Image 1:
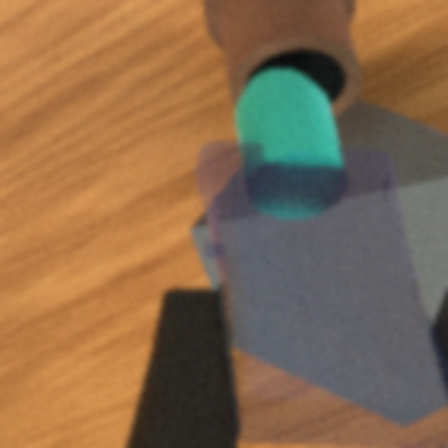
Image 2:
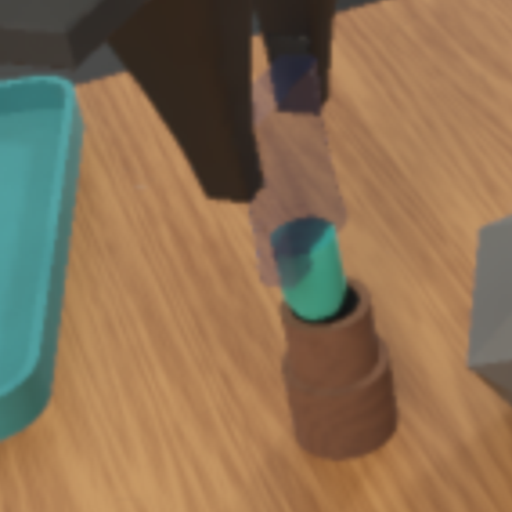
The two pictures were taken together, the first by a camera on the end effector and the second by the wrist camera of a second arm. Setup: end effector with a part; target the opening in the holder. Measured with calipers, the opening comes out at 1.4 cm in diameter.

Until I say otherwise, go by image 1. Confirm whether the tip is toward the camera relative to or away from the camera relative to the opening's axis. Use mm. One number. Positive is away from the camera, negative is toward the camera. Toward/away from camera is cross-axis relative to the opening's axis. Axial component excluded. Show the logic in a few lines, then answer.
Image 1: tip at (277,92), opening at (295,84)
Image 2: tip at (318,304), opening at (325,303)
Let g be the gap along the axis, d the offset away from image 1's camera, and s the offset to the right in image 1
s ≈ -2.7 mm
In image 1 it looks 0.7 mm out along the axis: 0.74 g + 0.67 d + 0.01 s = 0.7
In image 2 it looks -1.4 mm across the axis (right is positive): 0.98 d + 0.22 s = -1.4
Solving: g = 1.7 mm, d = -0.8 mm
Answer: -0.8
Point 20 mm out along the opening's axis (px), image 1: (321,202)
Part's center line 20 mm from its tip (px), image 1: (302,209)
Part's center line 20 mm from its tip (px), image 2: (298,220)
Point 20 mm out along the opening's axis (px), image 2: (310,219)
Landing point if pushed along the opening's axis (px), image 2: (319,311)
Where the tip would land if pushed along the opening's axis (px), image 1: (275,83)
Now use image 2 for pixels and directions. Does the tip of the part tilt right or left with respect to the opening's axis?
Right
